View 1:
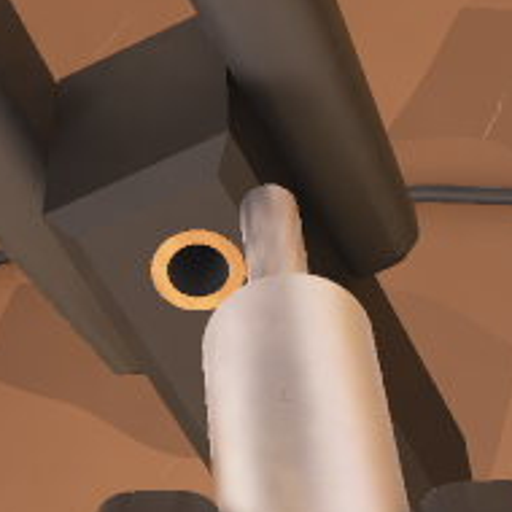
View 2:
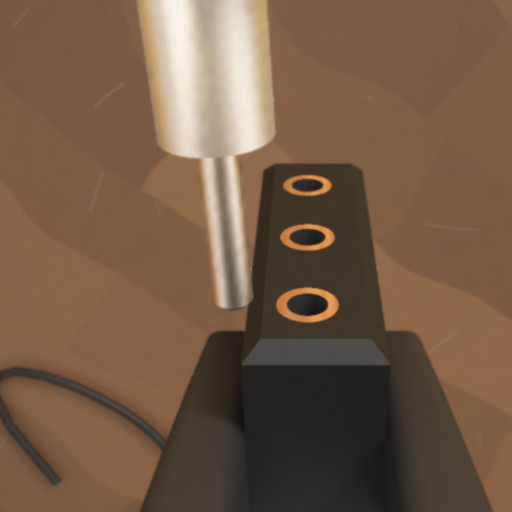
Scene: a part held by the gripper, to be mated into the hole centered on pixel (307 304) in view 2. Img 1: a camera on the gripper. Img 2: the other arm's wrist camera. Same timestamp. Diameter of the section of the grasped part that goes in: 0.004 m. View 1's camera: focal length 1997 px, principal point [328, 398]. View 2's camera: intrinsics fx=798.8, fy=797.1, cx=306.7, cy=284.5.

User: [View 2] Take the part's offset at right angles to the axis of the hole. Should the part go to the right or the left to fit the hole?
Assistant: It should go to the right.

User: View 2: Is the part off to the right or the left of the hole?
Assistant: It's off to the left.

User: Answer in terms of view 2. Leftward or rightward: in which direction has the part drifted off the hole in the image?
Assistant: Leftward

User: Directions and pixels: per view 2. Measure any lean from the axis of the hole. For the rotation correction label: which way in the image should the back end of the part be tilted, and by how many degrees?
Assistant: Right, 2°

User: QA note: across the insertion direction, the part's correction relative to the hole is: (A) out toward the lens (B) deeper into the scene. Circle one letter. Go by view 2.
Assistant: B

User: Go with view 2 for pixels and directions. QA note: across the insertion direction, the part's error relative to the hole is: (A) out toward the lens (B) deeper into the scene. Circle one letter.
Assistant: A
